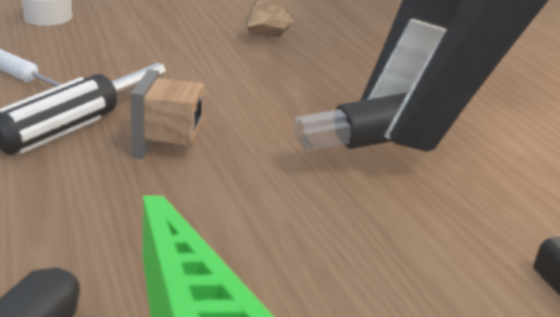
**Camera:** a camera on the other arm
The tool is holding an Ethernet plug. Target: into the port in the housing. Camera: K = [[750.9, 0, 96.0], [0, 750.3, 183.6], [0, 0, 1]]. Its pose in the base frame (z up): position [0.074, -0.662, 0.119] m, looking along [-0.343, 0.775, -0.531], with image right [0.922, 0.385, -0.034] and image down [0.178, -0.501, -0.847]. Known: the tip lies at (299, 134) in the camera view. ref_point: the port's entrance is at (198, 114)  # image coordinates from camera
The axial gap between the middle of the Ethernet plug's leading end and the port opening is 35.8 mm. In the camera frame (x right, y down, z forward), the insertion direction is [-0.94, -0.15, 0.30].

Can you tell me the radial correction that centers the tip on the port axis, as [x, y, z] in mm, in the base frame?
[-0.3, 5.5, 0.1]

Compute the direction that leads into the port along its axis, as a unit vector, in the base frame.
[-1.00, -0.06, 0.00]

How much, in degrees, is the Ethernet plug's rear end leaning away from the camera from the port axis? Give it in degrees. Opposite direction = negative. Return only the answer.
21

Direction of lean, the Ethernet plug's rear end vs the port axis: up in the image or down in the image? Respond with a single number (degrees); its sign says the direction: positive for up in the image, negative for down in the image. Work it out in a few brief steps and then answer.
Tip at (299, 134)
30 mm back along its center line: (386, 119)
If it were straight, that would be at (394, 146)
The difference has a component of 26.6 px up in the image
At about 3.05 px/mm, that's 26.6 / 3.05 = 8.7 mm
Its rear end leans asin(8.7 / 30) = 17° that way, so its tip points down in the image
Answer: 17

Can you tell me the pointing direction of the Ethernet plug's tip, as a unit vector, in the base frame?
[-0.86, -0.50, -0.10]
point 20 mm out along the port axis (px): (254, 121)
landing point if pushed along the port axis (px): (194, 121)
